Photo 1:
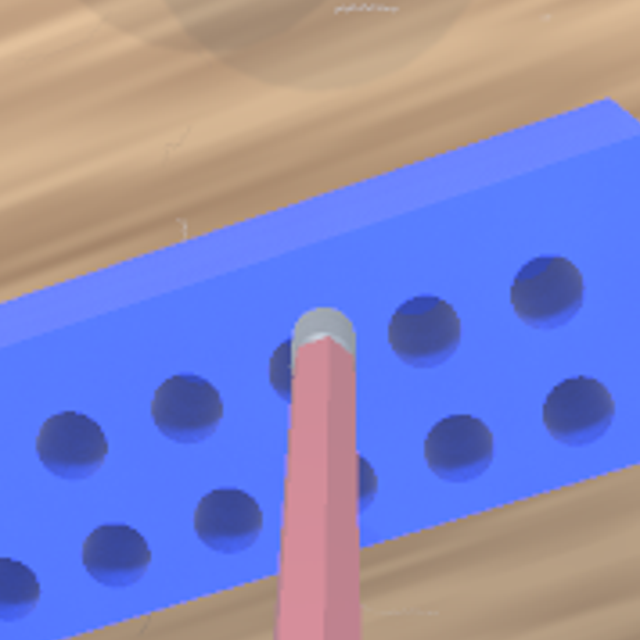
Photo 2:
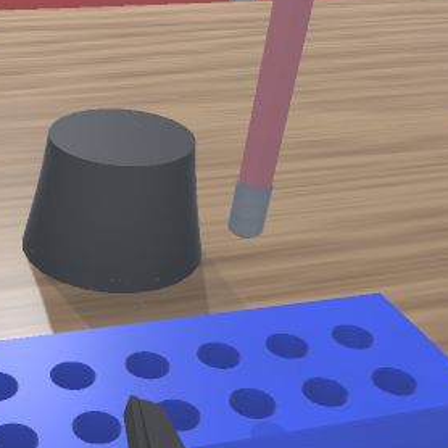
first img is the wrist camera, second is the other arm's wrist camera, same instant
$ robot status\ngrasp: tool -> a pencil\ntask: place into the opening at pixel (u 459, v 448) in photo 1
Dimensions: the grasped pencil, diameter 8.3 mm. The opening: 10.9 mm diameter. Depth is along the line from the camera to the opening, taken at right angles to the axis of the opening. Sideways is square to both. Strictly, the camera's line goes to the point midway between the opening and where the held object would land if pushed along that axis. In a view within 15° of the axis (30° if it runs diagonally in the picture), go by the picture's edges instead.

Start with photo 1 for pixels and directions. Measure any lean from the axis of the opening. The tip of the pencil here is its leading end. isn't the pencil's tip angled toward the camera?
yes
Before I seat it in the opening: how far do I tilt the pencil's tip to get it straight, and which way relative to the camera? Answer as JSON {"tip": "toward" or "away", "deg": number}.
{"tip": "away", "deg": 3}
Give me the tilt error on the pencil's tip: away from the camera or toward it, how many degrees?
Toward the camera, 3°
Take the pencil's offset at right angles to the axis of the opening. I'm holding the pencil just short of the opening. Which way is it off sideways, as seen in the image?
Left.
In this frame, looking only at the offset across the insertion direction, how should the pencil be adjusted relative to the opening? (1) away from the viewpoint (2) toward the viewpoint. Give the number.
1
